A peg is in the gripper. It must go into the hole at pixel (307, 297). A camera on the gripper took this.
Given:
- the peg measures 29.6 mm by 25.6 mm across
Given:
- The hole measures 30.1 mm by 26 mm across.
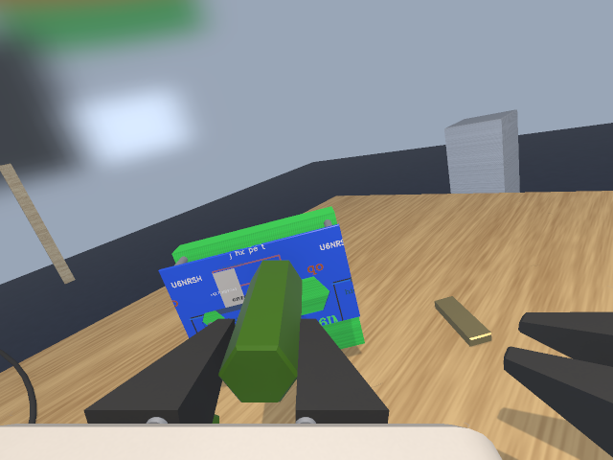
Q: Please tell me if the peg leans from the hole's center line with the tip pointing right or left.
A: Right
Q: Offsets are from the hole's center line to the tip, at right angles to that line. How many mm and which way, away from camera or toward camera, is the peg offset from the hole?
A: 18 mm toward the camera.
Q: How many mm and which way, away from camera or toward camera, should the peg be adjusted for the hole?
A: 18 mm away from the camera.
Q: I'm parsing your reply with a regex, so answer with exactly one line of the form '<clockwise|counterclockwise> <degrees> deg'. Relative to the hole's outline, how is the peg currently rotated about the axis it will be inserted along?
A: clockwise 14 deg
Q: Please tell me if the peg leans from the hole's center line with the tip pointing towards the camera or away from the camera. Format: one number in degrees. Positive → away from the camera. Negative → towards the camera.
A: -1
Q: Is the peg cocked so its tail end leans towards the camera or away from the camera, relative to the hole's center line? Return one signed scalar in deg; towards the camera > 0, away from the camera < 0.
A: -1
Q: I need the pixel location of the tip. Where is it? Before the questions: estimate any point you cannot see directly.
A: (276, 279)
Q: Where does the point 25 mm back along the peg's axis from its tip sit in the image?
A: (272, 303)
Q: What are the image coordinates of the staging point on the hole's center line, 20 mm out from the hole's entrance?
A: (308, 315)
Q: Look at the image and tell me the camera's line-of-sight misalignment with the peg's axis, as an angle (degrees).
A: 29
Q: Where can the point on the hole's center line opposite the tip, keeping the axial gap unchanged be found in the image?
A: (307, 306)
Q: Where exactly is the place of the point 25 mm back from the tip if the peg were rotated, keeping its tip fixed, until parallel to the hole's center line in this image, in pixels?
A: (274, 302)
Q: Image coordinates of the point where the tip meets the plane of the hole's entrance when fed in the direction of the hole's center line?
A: (277, 271)
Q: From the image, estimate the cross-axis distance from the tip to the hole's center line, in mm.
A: 26
